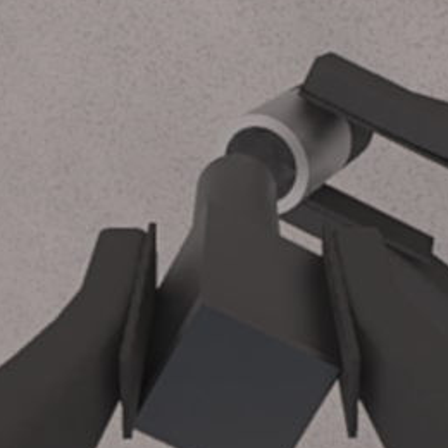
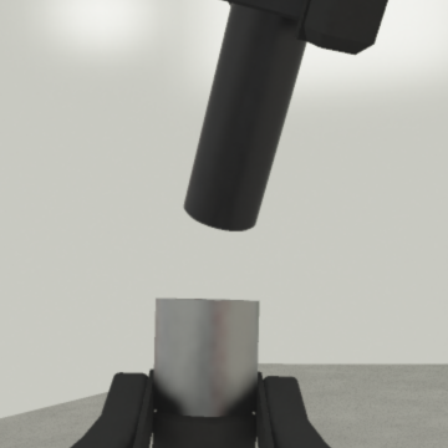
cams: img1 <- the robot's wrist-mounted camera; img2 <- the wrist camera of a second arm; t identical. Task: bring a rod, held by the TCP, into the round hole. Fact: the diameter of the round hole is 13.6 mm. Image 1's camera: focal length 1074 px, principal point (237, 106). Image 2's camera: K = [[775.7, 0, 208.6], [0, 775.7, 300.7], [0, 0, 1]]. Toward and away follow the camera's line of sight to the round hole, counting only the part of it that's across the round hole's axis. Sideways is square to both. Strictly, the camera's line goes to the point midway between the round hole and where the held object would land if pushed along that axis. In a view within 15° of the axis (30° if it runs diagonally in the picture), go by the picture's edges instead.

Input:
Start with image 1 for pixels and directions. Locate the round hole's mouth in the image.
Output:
(260, 165)
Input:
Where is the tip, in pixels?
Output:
(236, 190)
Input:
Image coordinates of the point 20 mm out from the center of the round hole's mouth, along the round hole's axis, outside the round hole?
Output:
(200, 203)
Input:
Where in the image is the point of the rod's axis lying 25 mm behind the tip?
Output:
(235, 254)
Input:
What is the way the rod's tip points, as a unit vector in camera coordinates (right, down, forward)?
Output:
[0.00, -0.26, 0.96]
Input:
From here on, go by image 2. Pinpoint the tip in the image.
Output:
(219, 217)
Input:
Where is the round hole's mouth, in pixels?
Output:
(207, 299)
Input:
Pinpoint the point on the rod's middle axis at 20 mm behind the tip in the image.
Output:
(249, 98)
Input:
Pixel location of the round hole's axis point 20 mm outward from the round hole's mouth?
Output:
(210, 180)
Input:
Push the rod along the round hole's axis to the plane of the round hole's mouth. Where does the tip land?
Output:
(217, 299)
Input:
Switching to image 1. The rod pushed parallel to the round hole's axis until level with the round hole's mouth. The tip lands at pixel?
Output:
(274, 164)
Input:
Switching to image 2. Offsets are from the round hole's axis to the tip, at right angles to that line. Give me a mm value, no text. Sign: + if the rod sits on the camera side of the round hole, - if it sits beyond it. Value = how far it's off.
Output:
2
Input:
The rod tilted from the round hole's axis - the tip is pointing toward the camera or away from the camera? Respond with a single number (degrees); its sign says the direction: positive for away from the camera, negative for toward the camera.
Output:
25
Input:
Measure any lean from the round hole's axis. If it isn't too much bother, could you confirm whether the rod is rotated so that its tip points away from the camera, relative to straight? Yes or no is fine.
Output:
Yes
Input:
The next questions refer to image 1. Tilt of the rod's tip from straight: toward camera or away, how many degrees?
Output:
Away, 23°
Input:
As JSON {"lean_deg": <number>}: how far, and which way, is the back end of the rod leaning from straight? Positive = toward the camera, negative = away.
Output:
{"lean_deg": 23}
